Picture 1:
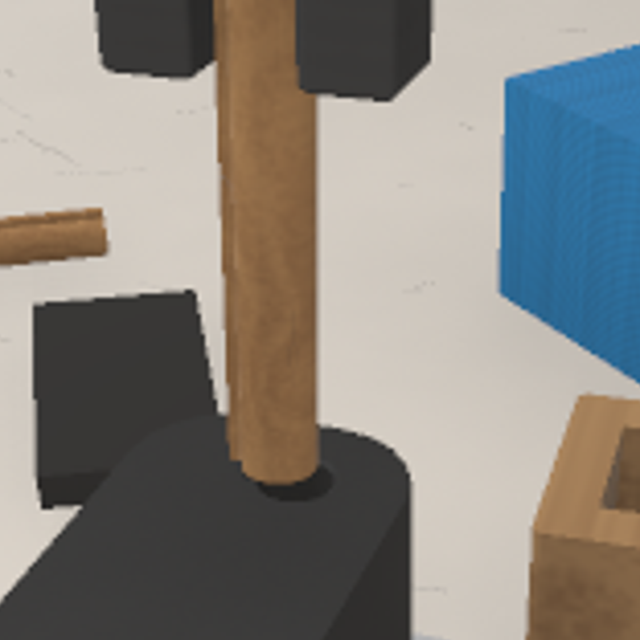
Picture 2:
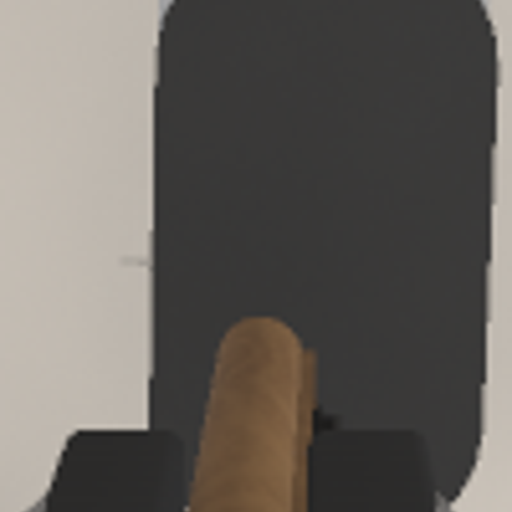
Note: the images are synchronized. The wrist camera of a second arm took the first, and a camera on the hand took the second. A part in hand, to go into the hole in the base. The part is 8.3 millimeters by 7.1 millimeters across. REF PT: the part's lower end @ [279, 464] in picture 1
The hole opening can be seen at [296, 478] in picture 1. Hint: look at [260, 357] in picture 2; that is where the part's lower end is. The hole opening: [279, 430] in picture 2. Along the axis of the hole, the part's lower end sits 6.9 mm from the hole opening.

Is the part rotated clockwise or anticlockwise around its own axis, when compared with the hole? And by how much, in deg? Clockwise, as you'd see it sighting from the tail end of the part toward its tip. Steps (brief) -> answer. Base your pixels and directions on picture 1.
Across its tip, its midline runs from [239, 455] to [319, 473]
Matched to the hole, that would run from [238, 456] to [320, 472]
So it's rolled about 2° clockwise
So: clockwise, 2°
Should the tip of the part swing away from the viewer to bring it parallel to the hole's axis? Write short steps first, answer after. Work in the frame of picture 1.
If it were straight, the part would be seen about 58° from end-on
It's seen about 61° from end-on
Its tail end leans 61 - 58 = 3° away from the viewer, so its tip points toward the viewer
So: yes
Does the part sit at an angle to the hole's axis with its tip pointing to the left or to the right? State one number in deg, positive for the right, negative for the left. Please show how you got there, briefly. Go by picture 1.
Tip at [279, 464]
30 mm back along its center line: [274, 143]
If it were straight, that would be at [258, 151]
The difference has a component of 16.2 px to the right
At about 12.25 px/mm, that's 16.2 / 12.25 = 1.3 mm
Its tail end leans asin(1.3 / 30) = 2° that way, so its tip points to the left
So: -2
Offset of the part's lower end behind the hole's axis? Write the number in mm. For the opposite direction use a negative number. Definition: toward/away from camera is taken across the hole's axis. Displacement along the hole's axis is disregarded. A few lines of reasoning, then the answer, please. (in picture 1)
Picture 1: tip at [279, 464], hole at [296, 478]
Picture 2: tip at [260, 357], hole at [279, 430]
Let g be the gap along the axis, d the offset away from picture 1's camera, and s the offset to the right in picture 1
s ≈ -1.6 mm
In picture 1 it looks 1.4 mm out along the axis: 0.84 g + 0.54 d = 1.4
In picture 2 it looks -6.1 mm out along the axis: 0.26 g + 0.89 d + 0.39 s = -6.1
Solving: g = 6.9 mm, d = -8.2 mm
So: -8.2
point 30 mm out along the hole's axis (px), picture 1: [279, 191]
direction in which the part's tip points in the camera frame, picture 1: [-0.03, 0.79, 0.62]
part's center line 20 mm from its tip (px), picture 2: [250, 433]
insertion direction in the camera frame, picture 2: [0.00, -0.15, 0.99]
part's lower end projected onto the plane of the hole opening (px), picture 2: [261, 340]
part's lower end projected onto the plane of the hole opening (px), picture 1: [283, 525]
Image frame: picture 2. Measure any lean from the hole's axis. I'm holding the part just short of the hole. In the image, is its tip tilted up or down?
Up
